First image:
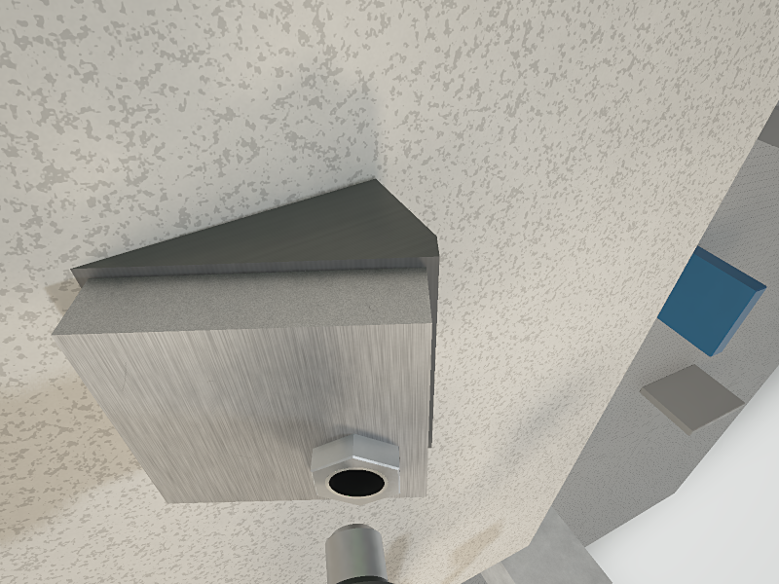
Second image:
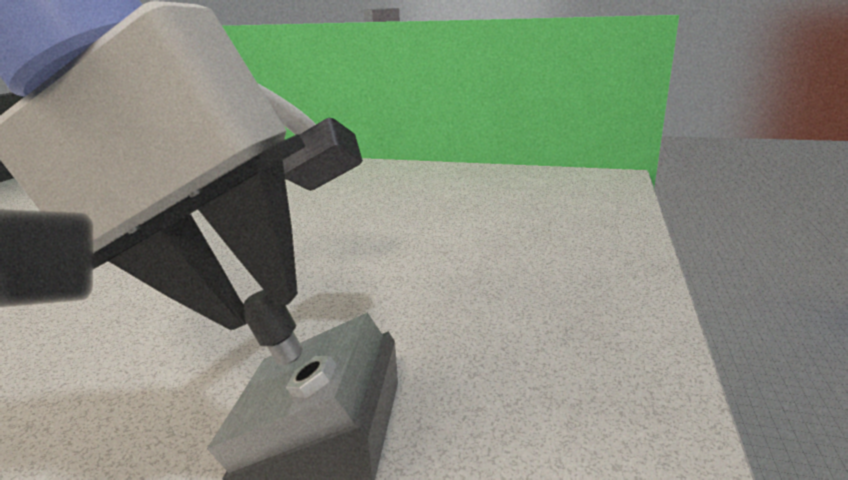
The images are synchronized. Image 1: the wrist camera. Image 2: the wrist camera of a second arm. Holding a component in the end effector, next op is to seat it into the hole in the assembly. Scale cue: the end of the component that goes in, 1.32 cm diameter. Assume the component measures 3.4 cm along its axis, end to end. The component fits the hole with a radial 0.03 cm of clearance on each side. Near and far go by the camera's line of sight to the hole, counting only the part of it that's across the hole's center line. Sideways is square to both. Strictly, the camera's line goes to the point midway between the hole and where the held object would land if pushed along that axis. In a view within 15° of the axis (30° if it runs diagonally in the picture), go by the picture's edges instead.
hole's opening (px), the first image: [356, 483]
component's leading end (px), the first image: [352, 532]
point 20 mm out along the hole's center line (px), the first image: [353, 570]
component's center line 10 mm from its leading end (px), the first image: [357, 578]
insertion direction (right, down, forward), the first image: [-0.01, -0.67, 0.75]
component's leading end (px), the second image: [291, 358]
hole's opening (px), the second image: [307, 371]
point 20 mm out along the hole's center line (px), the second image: [283, 339]
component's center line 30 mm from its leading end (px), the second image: [261, 304]
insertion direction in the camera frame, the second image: [0.49, 0.81, 0.32]
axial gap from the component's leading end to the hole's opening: 11 mm
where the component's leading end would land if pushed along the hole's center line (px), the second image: [304, 375]
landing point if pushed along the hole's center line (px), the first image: [354, 489]
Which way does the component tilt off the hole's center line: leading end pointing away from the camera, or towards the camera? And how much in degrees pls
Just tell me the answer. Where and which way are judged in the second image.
away, 5 degrees
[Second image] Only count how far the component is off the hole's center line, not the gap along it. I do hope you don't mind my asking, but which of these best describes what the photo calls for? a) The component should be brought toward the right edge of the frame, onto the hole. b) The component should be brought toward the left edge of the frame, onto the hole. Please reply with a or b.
a
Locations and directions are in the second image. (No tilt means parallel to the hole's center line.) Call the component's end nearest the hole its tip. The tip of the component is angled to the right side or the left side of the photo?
It is angled to the left side.
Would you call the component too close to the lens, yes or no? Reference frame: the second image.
Yes
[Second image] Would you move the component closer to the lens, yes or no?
No
